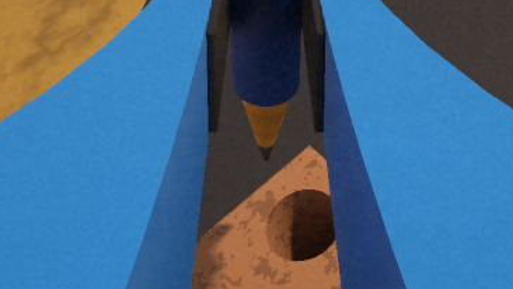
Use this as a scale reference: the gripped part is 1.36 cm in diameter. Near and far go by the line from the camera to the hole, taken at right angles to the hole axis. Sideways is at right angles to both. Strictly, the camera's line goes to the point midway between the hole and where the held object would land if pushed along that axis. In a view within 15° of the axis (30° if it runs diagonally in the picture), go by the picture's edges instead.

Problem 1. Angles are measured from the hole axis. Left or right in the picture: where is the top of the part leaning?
Right
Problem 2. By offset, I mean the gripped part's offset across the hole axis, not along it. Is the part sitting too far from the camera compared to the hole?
Yes
